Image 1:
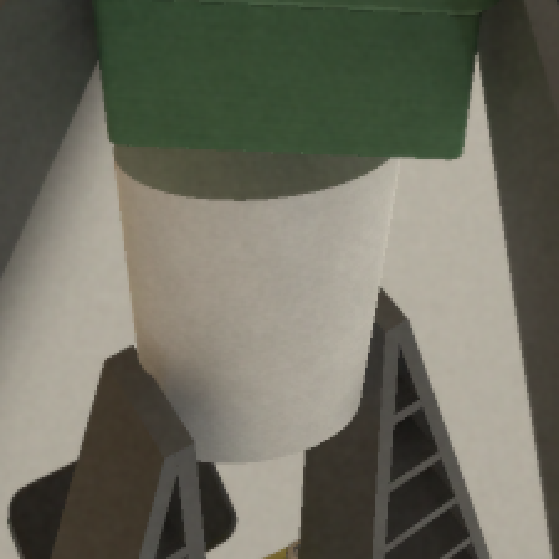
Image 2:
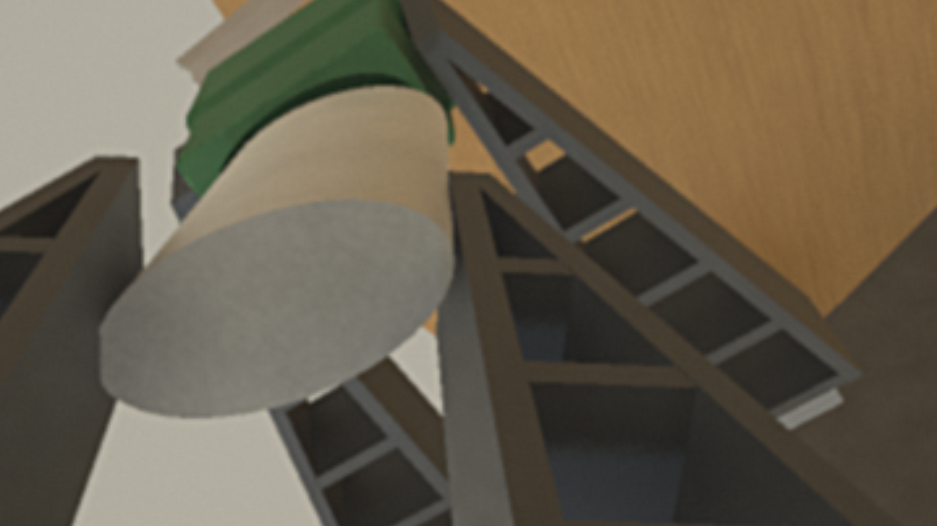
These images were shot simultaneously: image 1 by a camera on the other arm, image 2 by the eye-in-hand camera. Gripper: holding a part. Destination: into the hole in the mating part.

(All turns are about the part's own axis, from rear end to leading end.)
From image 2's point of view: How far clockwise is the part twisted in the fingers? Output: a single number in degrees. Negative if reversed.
-25.3

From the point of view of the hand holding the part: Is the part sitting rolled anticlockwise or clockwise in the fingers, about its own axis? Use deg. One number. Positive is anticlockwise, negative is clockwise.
+25.3

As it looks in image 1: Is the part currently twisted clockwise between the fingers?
yes

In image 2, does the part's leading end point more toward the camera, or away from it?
away
